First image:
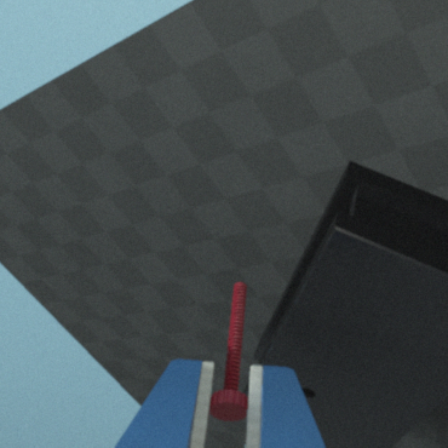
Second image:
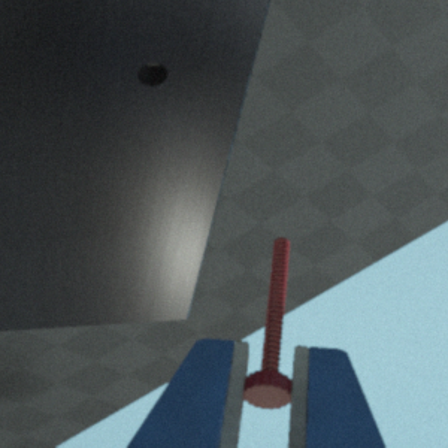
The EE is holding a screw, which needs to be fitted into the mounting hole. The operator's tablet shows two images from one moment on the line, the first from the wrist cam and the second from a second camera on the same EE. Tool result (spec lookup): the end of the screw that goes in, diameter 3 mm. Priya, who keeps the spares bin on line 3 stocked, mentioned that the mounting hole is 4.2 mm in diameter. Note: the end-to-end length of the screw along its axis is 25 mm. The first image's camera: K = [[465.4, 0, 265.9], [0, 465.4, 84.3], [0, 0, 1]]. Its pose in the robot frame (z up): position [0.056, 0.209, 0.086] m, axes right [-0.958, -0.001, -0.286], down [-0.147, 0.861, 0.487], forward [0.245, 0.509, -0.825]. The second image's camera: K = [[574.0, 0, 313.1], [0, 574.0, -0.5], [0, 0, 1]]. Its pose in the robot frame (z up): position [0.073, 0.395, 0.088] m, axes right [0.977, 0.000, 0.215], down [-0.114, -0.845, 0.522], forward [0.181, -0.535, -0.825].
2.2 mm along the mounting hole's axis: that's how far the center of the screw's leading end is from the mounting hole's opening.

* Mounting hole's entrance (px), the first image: (307, 392)
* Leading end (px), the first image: (240, 285)
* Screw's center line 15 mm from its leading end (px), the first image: (234, 353)
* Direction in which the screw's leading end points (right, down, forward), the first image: [0.04, -0.52, 0.85]
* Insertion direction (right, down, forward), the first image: [0.29, -0.49, 0.83]
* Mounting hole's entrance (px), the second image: (152, 74)
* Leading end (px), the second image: (282, 241)
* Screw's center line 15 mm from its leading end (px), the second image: (274, 324)
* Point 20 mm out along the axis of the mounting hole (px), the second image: (149, 186)
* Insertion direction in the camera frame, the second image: [-0.21, -0.52, 0.83]
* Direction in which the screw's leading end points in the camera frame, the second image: [0.04, -0.52, 0.85]
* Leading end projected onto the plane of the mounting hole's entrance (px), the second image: (280, 231)
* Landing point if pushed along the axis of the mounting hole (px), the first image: (243, 277)
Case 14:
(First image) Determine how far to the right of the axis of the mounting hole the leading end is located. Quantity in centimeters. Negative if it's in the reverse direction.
-2.26
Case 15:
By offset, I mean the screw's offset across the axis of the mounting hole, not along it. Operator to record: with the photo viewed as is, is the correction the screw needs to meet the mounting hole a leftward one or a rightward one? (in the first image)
Rightward
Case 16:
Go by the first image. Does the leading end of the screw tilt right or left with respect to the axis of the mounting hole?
Left
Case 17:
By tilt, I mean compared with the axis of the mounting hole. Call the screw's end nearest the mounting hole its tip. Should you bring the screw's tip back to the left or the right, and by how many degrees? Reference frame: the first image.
The right, 14°
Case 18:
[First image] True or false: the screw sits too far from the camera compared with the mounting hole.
False
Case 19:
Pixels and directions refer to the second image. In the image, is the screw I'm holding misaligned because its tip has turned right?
Yes
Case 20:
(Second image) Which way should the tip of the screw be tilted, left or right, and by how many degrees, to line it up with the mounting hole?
Left, 15 degrees
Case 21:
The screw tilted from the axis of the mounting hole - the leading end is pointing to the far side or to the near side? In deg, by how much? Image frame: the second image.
1° to the far side
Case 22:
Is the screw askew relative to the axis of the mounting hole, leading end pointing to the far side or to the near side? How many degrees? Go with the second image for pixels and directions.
1° to the far side
